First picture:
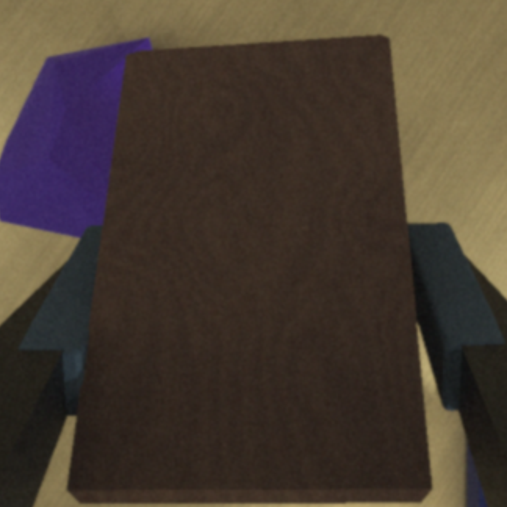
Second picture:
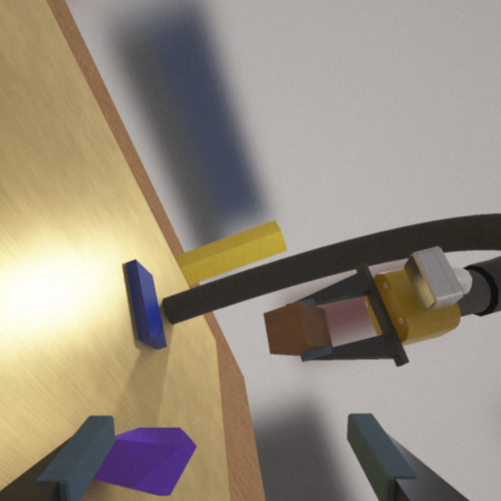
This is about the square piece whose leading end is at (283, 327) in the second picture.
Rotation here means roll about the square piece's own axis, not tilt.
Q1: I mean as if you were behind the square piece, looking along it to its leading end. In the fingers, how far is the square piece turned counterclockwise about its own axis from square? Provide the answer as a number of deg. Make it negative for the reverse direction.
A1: 7.5

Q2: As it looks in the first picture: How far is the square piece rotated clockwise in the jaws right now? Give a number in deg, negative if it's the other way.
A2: -7.5

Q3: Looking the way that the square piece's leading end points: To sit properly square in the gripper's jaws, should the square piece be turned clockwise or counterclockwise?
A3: clockwise

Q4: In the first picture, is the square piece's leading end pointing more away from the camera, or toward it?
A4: away

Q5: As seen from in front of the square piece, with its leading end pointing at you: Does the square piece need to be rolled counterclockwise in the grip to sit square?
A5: yes
